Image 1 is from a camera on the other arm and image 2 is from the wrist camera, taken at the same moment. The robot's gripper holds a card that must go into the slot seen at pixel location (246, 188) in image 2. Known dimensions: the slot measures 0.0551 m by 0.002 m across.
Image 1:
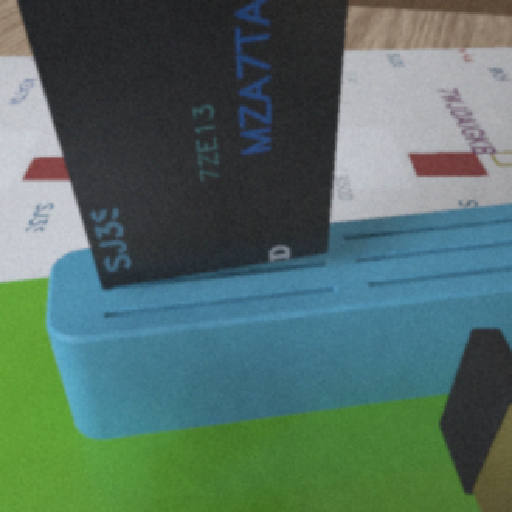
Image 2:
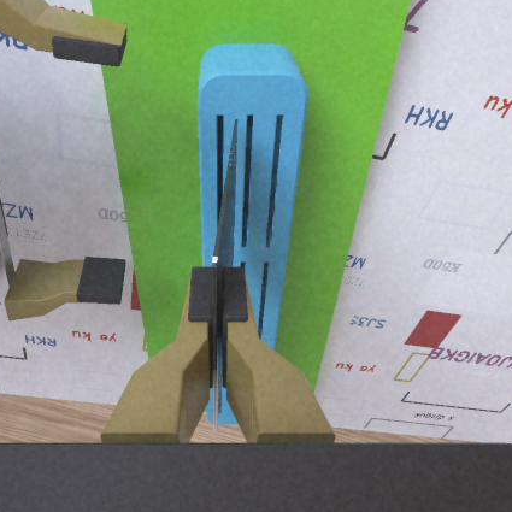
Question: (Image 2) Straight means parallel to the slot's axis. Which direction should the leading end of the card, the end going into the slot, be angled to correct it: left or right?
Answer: left
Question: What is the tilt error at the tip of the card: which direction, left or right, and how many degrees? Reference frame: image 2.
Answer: Right, 4°
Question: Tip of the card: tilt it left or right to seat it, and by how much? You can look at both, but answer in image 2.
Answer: Left by 4°
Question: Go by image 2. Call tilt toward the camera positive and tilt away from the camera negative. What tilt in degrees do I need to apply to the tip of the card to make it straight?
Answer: +4°
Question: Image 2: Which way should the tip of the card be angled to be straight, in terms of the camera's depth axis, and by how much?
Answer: Toward the camera, 4°
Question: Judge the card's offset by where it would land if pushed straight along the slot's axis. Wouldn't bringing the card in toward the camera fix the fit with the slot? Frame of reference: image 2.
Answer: No
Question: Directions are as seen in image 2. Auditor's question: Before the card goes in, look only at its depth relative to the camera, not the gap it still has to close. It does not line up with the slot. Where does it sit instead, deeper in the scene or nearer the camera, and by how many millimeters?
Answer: Nearer the camera, 1 mm
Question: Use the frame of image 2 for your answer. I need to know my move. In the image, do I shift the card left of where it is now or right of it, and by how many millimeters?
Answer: Right of it, 5 mm
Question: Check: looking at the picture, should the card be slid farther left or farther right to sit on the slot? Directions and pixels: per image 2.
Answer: Farther right
